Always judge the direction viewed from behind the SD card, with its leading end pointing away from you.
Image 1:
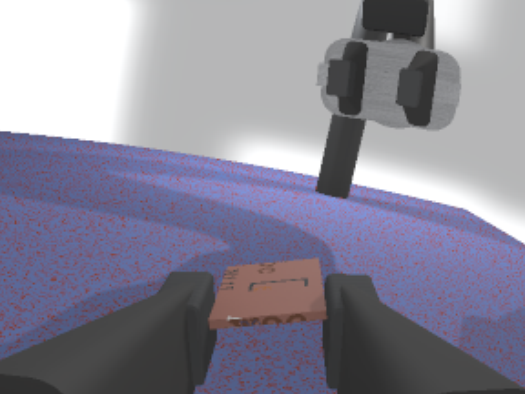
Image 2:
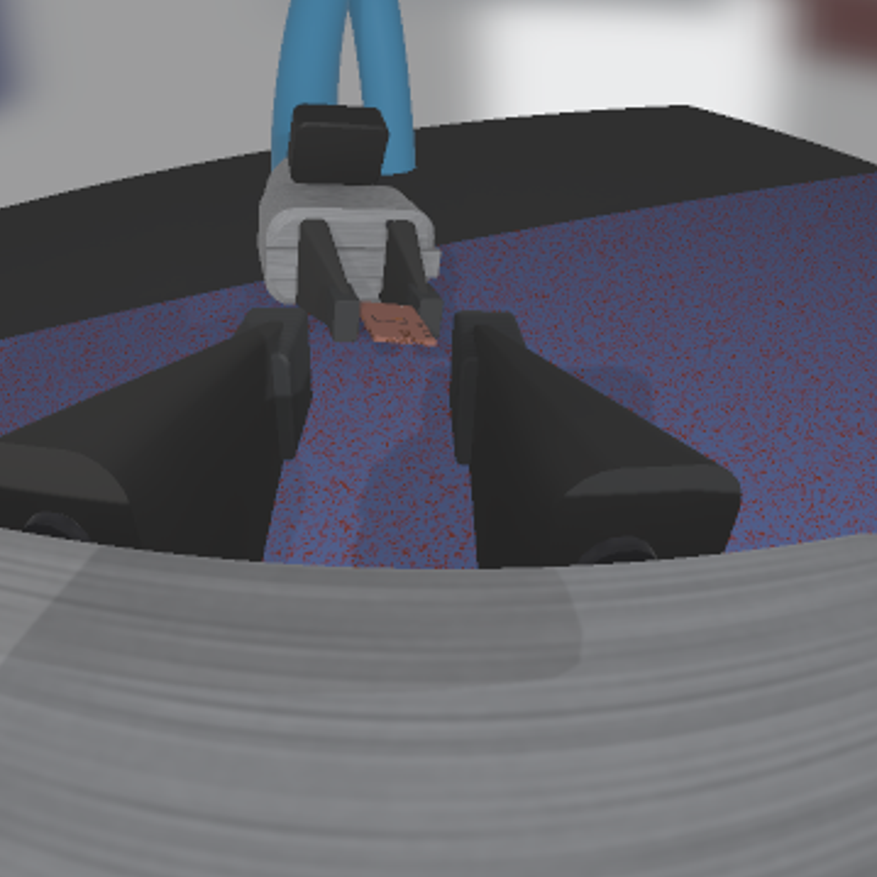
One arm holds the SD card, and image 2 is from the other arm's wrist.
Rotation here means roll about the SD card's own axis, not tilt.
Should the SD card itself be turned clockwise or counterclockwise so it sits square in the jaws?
clockwise
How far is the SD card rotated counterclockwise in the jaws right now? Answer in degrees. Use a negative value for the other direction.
6.7
